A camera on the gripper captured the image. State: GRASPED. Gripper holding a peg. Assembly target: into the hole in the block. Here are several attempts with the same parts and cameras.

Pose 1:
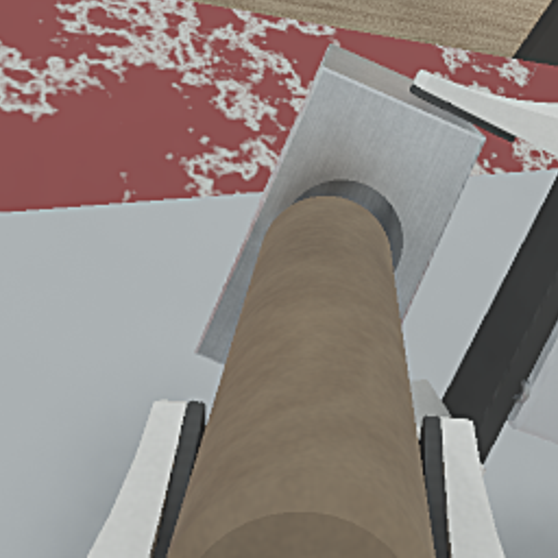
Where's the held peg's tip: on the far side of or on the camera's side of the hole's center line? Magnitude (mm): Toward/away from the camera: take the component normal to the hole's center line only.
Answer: 0.0 mm
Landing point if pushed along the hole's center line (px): (327, 240)

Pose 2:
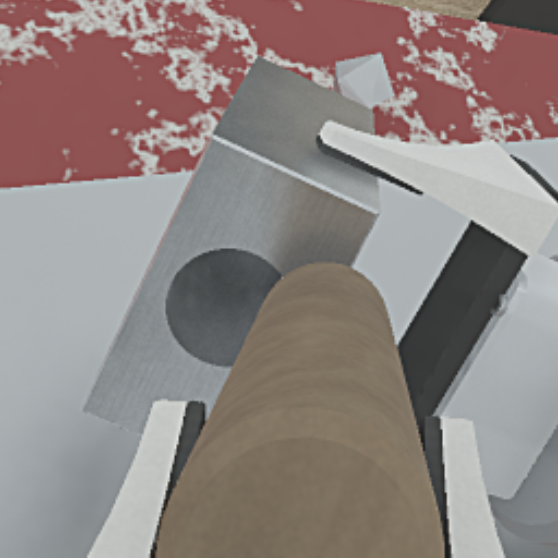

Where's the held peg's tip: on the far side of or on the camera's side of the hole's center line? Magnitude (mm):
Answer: Camera's side, 4.0 mm
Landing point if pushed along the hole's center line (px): (325, 304)

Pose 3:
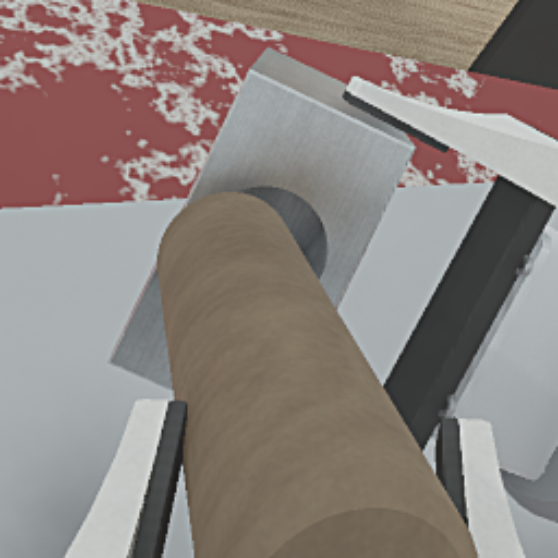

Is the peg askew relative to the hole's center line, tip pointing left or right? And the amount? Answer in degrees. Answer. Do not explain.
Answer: Left, 12°
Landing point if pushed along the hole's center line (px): (228, 241)

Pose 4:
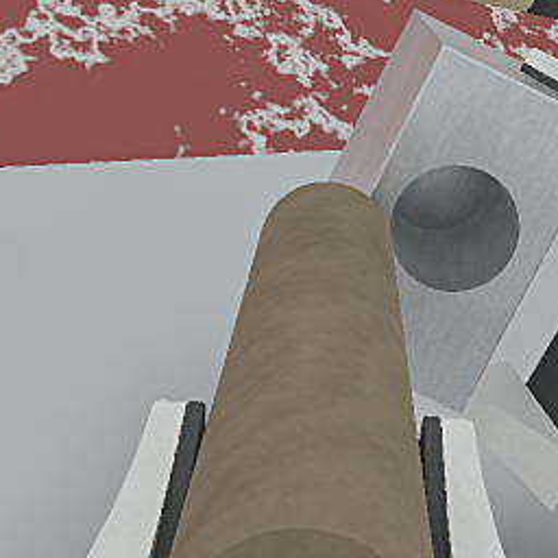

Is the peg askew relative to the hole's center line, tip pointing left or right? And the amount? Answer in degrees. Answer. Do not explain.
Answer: 0°
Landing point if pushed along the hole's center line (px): (326, 238)

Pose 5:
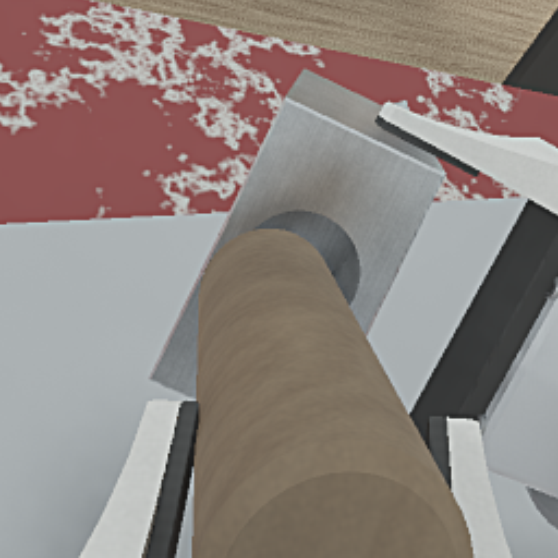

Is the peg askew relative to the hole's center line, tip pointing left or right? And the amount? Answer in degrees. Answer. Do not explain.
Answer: Left, 8°
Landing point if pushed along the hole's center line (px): (271, 271)

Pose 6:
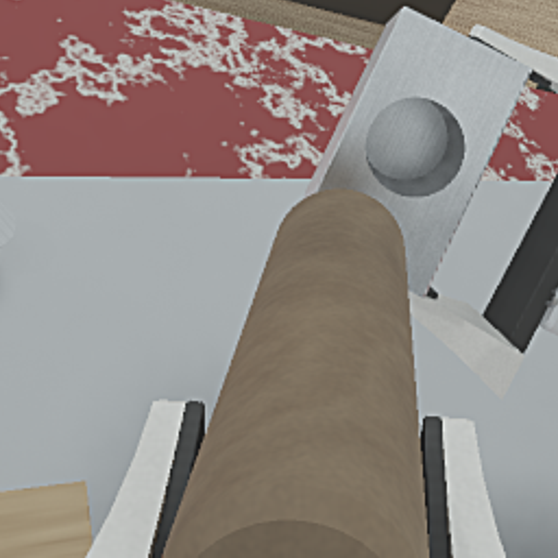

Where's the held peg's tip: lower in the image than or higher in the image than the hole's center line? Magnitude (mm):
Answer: Lower, 13.7 mm

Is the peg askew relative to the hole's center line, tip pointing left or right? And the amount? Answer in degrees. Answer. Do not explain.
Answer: Right, 3°
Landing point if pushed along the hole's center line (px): (339, 206)

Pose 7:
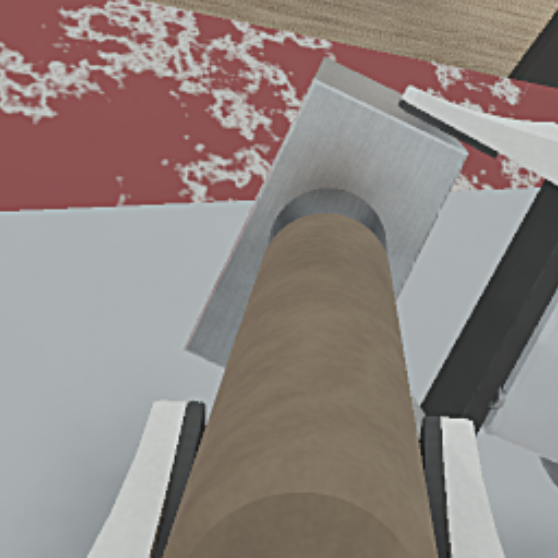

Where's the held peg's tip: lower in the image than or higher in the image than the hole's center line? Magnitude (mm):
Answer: 0.0 mm

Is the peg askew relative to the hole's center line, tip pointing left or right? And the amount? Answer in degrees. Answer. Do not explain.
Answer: 0°
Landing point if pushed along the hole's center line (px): (327, 246)

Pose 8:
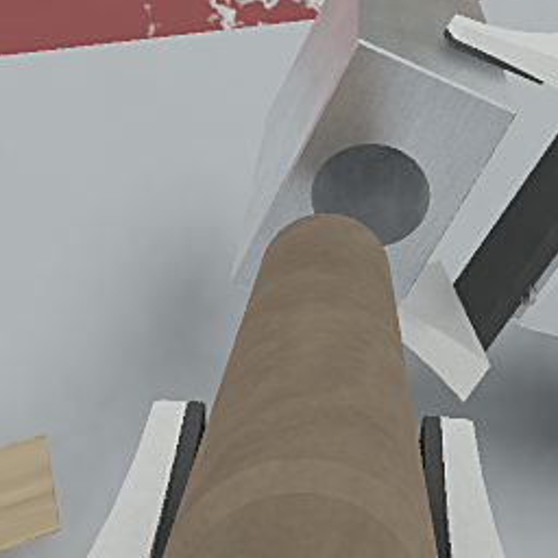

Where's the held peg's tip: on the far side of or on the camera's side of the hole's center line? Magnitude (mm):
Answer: Far side, 3.9 mm

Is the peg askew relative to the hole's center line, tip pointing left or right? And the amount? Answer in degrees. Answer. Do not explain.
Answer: Left, 1°
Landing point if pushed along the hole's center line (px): (329, 213)
